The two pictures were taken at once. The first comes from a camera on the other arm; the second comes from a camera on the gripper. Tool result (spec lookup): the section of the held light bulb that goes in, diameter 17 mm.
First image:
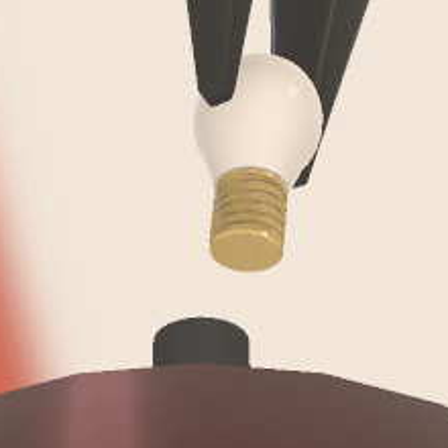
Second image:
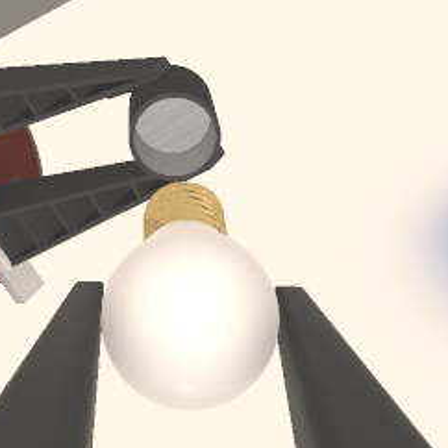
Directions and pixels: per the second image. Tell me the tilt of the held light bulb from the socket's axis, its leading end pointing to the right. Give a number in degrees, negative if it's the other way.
2
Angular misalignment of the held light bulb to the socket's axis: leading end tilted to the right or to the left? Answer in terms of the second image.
right
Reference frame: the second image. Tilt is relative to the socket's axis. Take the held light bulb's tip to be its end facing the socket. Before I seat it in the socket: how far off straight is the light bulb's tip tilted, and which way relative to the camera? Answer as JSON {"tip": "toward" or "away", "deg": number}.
{"tip": "toward", "deg": 7}
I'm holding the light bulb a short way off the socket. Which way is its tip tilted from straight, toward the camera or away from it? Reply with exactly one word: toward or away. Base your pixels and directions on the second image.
toward
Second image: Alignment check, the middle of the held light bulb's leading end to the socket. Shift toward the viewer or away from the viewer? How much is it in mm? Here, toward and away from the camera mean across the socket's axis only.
10.8 mm toward
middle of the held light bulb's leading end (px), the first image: [245, 253]
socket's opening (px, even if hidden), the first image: [201, 343]
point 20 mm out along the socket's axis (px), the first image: [201, 266]
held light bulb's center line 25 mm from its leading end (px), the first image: [253, 161]
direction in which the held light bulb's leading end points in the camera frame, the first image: [-0.10, 0.93, -0.37]
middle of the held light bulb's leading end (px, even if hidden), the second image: [184, 216]
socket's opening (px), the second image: [174, 137]
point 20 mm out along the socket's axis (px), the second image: [178, 166]
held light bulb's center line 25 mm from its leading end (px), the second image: [187, 282]
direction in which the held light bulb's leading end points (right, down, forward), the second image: [0.00, -0.37, 0.93]
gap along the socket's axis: 20.2 mm
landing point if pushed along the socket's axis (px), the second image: [179, 183]
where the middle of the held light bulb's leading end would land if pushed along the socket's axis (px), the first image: [247, 331]
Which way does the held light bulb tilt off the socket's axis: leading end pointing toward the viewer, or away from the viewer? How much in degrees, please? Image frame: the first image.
4 degrees away
